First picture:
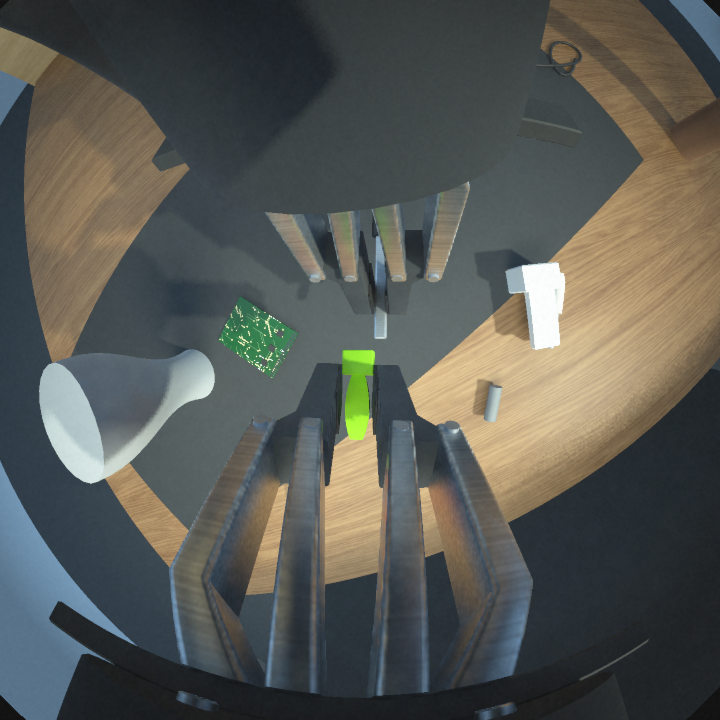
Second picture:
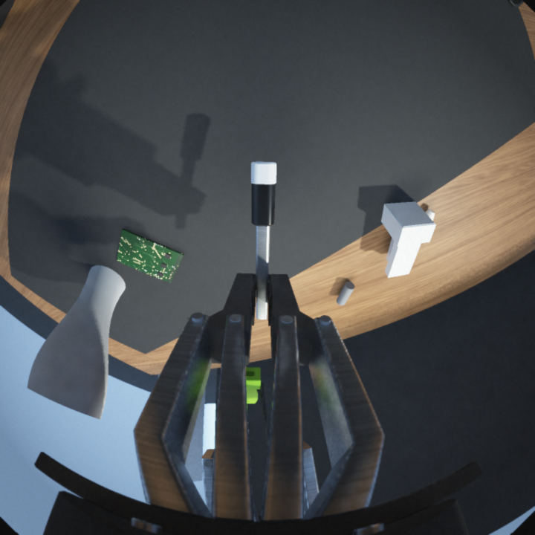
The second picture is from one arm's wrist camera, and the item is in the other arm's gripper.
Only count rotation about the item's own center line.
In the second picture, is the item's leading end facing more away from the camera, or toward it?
Toward
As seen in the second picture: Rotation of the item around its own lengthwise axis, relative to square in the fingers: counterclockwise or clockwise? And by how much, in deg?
7 deg clockwise
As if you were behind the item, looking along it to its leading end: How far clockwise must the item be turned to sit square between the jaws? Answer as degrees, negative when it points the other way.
7
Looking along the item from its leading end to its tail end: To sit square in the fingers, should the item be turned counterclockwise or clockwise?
Counterclockwise
